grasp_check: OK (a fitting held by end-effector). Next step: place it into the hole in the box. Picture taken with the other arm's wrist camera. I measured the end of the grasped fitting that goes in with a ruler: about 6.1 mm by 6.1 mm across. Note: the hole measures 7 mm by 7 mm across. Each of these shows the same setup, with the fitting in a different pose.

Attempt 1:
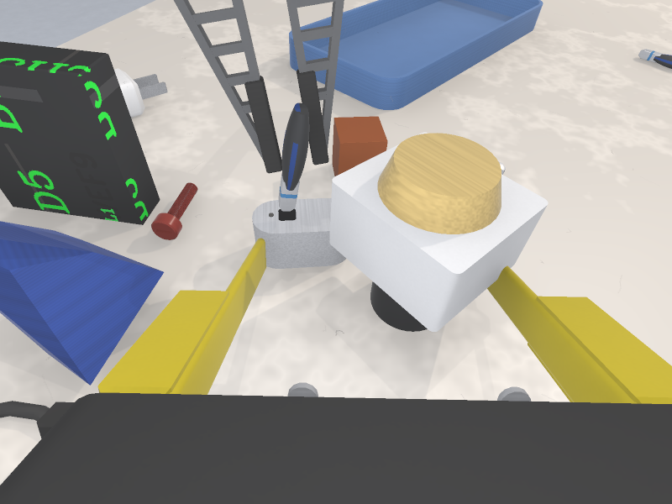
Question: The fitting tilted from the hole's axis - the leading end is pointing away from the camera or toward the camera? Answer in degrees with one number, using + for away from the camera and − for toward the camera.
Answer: -1

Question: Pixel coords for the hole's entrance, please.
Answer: (287, 214)

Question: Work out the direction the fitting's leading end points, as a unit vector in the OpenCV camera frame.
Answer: [-0.20, 0.69, 0.70]

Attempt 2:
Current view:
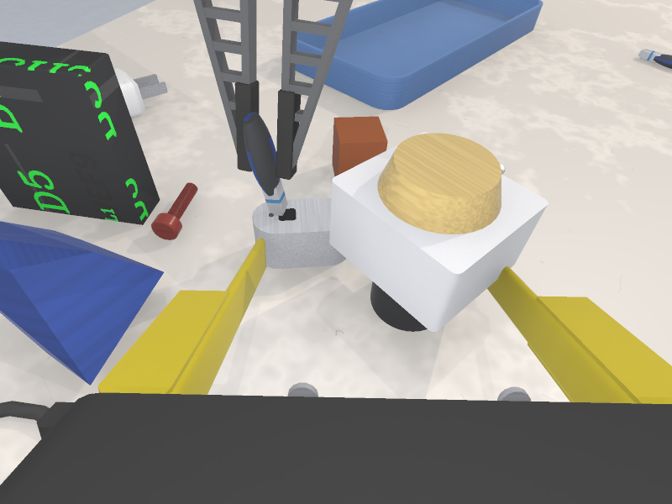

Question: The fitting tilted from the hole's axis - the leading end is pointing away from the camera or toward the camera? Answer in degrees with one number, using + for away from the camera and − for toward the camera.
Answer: -2

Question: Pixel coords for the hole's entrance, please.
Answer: (287, 214)

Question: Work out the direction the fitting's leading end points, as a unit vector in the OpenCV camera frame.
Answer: [0.13, 0.68, 0.72]

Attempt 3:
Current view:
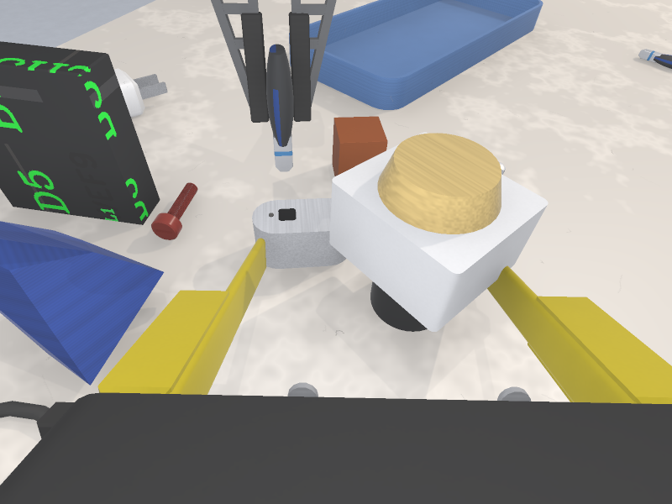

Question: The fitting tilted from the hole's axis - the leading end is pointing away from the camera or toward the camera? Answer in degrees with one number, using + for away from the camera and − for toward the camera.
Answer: 0

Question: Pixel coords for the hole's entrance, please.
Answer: (287, 214)

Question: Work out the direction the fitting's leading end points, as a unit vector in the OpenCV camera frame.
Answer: [-0.04, 0.67, 0.74]

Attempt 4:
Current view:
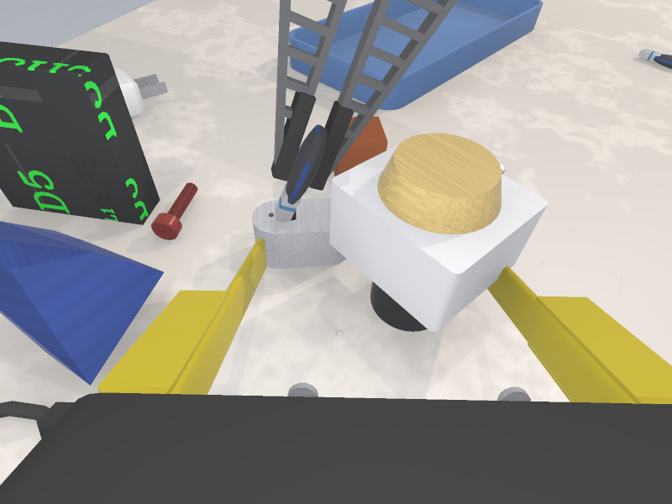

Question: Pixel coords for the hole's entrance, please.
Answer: (287, 214)

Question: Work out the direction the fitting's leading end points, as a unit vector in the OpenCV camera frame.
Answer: [-0.40, 0.63, 0.66]

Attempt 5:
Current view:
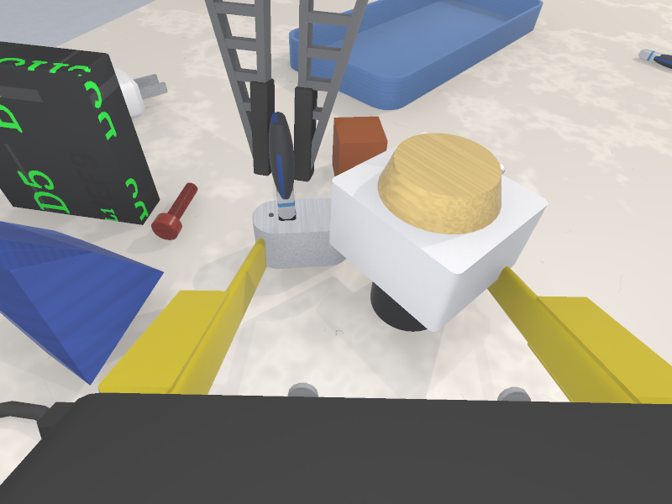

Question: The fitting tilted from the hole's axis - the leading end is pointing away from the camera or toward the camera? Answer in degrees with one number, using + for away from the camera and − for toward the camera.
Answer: 2

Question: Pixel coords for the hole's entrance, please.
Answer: (287, 214)

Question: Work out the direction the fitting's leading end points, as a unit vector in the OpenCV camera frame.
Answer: [-0.03, 0.65, 0.76]

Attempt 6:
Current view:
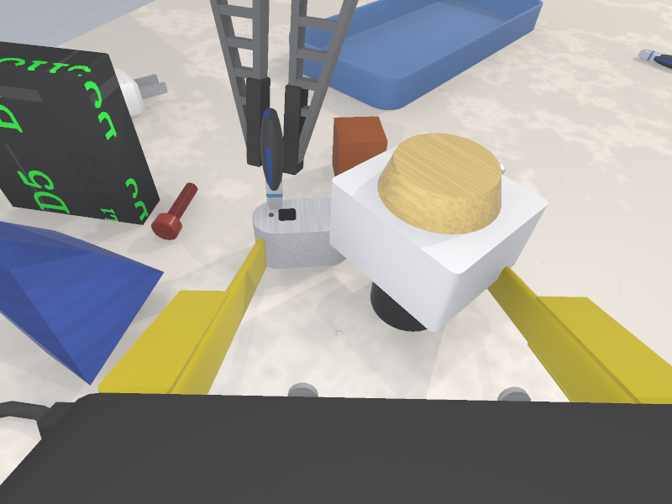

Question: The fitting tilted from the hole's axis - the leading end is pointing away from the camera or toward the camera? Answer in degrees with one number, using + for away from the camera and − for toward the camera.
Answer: 2

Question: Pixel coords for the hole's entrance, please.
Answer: (287, 214)

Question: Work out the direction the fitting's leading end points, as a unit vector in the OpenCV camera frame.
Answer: [-0.07, 0.65, 0.76]
